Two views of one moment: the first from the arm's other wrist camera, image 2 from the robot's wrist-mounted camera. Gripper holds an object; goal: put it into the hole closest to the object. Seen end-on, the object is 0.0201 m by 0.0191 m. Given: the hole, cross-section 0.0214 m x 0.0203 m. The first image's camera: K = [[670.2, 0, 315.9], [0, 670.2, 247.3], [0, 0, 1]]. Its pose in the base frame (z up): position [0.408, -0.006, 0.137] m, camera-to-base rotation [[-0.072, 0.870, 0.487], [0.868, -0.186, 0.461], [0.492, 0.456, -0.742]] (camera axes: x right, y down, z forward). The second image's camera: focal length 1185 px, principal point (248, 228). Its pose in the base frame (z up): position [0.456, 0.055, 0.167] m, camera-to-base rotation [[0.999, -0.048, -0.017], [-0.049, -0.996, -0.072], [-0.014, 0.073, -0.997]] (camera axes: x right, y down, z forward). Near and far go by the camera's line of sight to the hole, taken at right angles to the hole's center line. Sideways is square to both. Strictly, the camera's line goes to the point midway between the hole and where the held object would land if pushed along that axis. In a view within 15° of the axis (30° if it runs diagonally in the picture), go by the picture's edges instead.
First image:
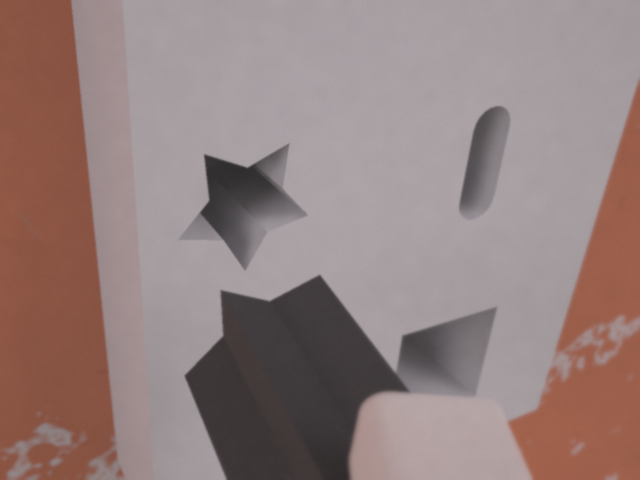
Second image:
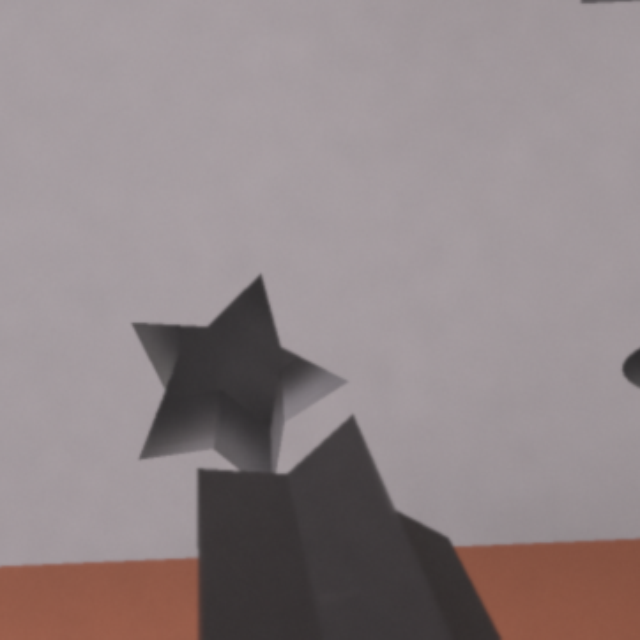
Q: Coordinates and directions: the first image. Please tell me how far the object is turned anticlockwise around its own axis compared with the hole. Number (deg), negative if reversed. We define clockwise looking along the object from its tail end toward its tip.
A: -2
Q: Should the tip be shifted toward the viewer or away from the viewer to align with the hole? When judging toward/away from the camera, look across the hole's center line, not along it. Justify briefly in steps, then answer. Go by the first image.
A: Tip at (262, 333), hole at (246, 206)
Gap along the axis ≈ 21.3 mm
Pushed straight in, it lands at (199, 253)
Its miss has a component of 4.3 px away from the viewer
Scale that way ≈ 5.56 px/mm
Offset = 4.3 / 5.56 = 0.8 mm
Answer: toward
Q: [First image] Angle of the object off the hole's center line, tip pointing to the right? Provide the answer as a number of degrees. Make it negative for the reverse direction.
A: 6
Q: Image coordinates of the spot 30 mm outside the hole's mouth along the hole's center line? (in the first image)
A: (355, 313)
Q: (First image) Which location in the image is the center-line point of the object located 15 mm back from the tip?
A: (311, 419)
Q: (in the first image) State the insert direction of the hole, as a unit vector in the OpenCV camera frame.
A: [-0.49, -0.46, 0.74]
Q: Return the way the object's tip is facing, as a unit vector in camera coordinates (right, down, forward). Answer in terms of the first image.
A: [-0.42, -0.52, 0.75]
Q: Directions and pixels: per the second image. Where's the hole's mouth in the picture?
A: (230, 387)
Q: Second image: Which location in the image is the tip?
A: (309, 536)
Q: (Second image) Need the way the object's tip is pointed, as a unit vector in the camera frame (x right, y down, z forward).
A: [-0.05, -0.15, 0.99]
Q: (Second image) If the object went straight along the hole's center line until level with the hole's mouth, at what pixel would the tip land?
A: (301, 461)
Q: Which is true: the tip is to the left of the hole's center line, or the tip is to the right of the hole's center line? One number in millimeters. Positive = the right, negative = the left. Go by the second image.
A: 6.7
